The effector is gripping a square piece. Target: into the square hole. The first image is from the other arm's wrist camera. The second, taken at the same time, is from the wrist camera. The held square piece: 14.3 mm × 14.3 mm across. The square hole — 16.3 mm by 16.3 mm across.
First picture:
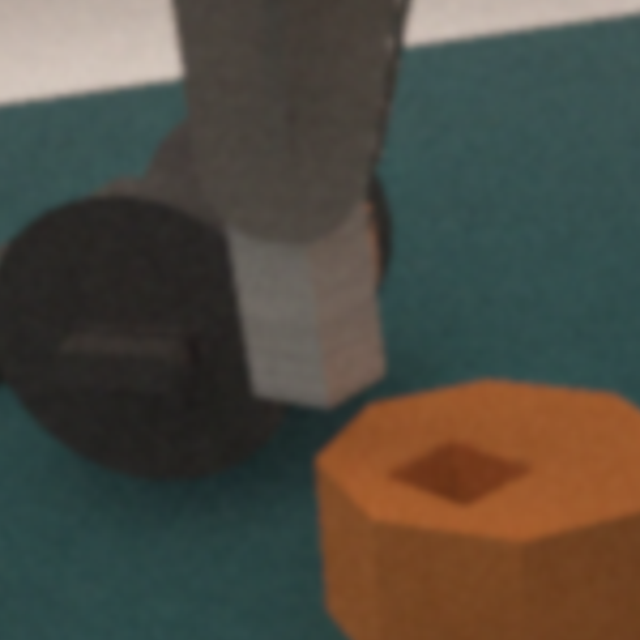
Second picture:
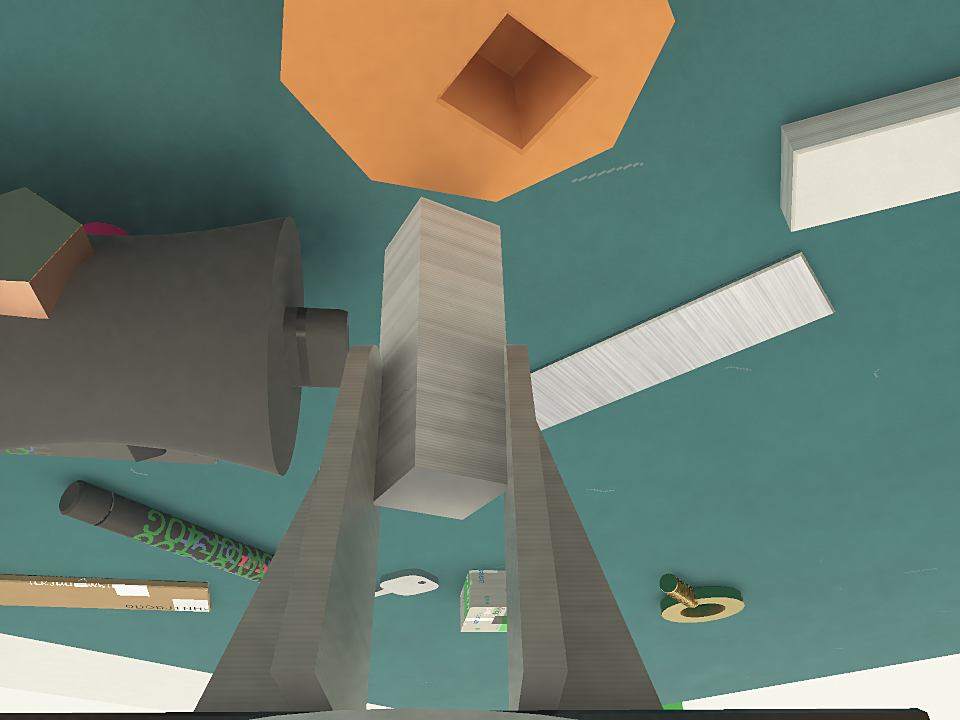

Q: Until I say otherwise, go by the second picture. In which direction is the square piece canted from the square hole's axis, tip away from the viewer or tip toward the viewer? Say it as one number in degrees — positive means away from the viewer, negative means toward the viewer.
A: -4
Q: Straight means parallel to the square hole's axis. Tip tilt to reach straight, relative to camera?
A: 4° away from the camera.
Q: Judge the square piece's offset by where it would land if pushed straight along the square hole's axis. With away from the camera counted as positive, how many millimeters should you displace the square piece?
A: -21.6 mm
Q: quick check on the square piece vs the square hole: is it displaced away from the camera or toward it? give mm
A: away from the camera, 21.6 mm
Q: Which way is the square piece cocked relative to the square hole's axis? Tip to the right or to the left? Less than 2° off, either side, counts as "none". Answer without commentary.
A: none
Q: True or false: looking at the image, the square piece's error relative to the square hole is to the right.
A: False
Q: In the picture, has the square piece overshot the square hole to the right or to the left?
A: It has overshot to the left.
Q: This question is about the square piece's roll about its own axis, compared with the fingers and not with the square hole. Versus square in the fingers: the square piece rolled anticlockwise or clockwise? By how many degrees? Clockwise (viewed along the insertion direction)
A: Clockwise, 29°
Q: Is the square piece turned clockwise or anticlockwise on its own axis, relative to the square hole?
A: Anticlockwise
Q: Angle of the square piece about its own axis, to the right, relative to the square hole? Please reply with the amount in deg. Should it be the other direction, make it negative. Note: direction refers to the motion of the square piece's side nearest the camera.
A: -8
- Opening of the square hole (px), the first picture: (459, 469)
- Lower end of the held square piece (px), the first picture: (320, 384)
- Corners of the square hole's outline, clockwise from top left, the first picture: (382, 473), (454, 437), (537, 466), (465, 504)
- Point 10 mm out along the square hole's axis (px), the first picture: (458, 406)
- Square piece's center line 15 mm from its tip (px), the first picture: (306, 288)
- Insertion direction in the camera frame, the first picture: [0.02, 0.84, 0.53]
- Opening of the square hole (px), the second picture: (515, 89)
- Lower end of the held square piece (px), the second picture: (441, 238)
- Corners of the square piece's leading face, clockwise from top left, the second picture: (421, 196), (500, 226), (459, 274), (385, 250)
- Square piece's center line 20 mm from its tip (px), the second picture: (441, 337)
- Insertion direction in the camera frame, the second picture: [-0.04, -0.81, 0.59]
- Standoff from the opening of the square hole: 8.3 mm
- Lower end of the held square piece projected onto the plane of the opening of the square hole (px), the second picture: (440, 204)
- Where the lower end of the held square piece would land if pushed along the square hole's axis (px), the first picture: (323, 433)
